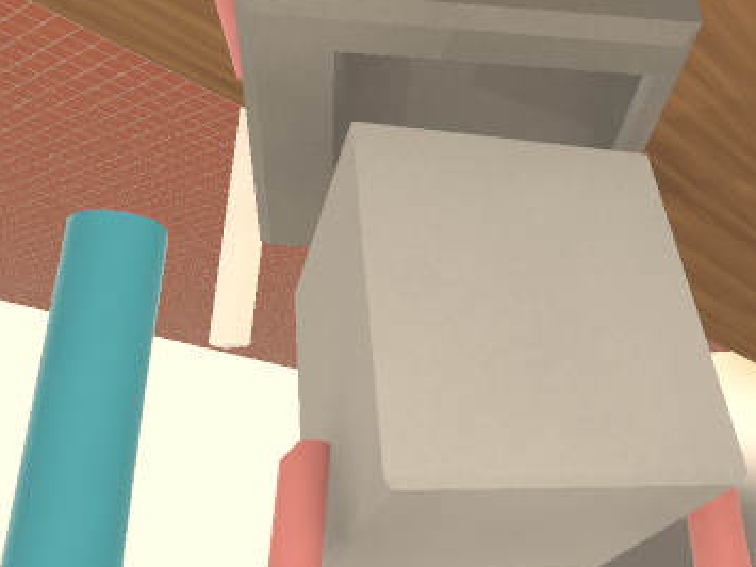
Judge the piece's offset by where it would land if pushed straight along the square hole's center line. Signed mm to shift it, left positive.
-2.5 mm

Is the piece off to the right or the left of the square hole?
It's off to the left.

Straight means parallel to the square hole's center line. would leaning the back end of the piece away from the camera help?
no

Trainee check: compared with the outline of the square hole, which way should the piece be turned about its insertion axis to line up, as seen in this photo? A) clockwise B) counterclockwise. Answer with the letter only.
B

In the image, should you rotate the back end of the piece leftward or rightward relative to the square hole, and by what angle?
Leftward, 7.0°

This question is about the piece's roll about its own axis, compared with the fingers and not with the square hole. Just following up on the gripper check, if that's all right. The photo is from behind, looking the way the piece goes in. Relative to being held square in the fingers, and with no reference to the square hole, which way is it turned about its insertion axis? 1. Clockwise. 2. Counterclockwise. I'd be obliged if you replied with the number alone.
1

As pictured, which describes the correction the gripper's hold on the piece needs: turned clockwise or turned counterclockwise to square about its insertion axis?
It needs to be turned counterclockwise.

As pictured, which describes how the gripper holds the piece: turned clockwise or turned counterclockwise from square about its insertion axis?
It's held turned clockwise from square.
